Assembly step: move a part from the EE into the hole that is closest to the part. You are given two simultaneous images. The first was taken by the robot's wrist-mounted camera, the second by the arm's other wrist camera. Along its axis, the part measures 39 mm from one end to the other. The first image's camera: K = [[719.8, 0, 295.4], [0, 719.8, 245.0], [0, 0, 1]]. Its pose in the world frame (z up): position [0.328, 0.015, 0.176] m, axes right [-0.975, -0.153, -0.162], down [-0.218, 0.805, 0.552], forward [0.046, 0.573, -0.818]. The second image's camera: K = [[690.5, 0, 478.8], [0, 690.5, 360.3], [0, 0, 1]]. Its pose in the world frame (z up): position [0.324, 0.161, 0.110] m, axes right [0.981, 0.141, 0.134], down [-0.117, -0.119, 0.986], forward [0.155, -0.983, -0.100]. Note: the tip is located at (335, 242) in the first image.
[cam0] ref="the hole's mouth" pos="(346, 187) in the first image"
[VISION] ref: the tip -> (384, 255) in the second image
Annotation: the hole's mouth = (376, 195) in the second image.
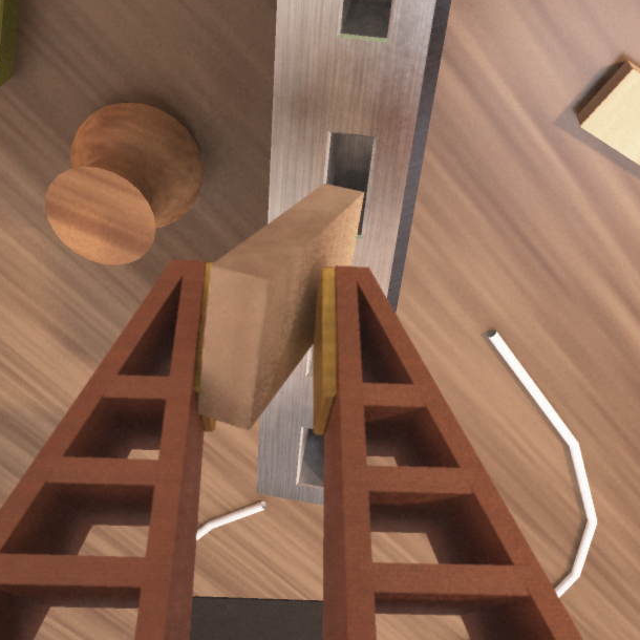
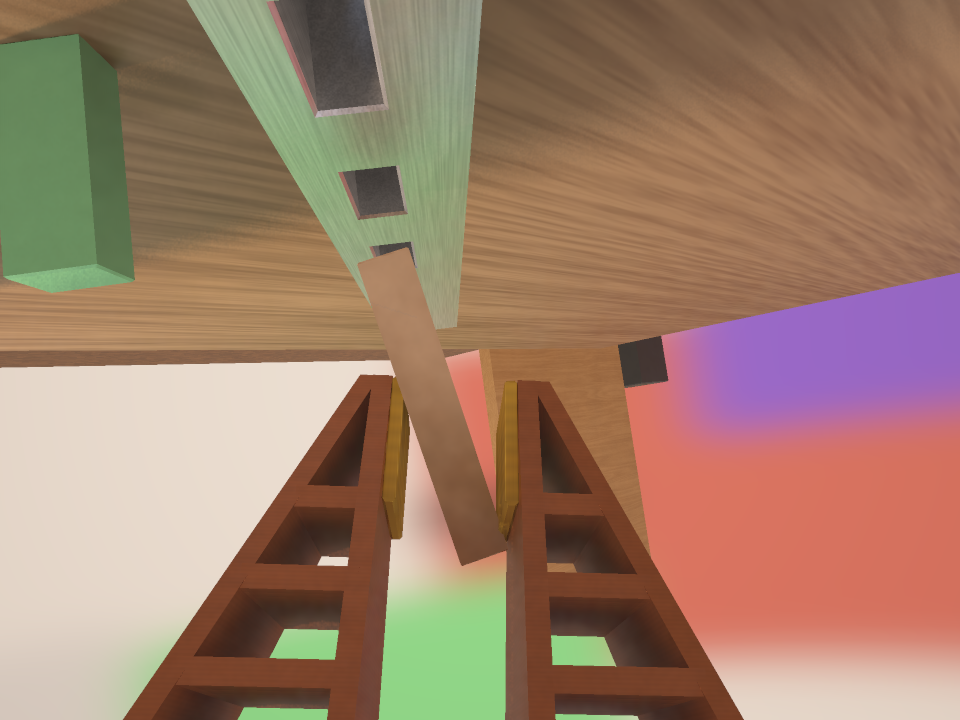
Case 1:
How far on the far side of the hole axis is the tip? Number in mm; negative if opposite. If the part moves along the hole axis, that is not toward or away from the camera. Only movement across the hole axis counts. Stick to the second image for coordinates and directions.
-4.3

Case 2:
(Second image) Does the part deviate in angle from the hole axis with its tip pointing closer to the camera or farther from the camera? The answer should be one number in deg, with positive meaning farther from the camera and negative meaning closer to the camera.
-14.4

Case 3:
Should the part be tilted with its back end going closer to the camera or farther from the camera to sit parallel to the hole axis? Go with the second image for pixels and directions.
closer

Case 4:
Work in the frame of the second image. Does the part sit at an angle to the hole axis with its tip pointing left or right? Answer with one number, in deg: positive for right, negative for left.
-11.8
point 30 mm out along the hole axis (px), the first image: (321, 305)
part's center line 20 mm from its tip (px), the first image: (291, 287)
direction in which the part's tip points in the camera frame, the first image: [0.32, -0.29, 0.90]
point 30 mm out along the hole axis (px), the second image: (404, 418)
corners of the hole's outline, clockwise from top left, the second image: (342, 173), (395, 167), (405, 213), (360, 218)
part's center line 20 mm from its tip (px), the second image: (433, 402)
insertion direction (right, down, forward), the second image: [-0.13, -0.99, 0.10]
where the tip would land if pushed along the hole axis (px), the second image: (375, 183)
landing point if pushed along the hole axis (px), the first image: (342, 210)

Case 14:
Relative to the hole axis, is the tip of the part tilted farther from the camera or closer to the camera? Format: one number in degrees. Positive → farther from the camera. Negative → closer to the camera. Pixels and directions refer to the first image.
+14.1
